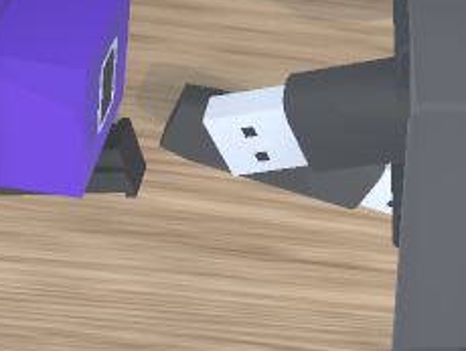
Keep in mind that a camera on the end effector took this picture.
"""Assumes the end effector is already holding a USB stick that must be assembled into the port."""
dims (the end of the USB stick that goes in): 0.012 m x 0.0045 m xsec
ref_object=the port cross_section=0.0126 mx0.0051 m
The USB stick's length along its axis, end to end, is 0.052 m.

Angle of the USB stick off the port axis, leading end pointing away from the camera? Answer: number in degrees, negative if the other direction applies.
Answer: 24
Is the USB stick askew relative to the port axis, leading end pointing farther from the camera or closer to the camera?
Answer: farther
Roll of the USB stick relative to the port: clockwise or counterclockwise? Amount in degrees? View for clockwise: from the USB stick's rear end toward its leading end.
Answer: 0°
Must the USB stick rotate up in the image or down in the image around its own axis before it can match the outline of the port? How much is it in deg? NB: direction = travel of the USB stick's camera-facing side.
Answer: 0°
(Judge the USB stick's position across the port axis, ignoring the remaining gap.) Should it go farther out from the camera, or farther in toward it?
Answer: Farther out from the camera, 4 mm.
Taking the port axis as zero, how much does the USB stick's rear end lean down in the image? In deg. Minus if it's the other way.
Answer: -16
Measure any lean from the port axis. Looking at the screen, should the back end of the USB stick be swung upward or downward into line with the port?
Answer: downward
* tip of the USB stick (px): (221, 137)
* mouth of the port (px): (107, 85)
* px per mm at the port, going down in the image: 7.2
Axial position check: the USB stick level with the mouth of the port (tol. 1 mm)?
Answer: no
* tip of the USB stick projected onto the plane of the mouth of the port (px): (93, 116)
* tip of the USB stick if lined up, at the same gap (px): (228, 105)
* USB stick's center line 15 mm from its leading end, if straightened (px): (324, 153)
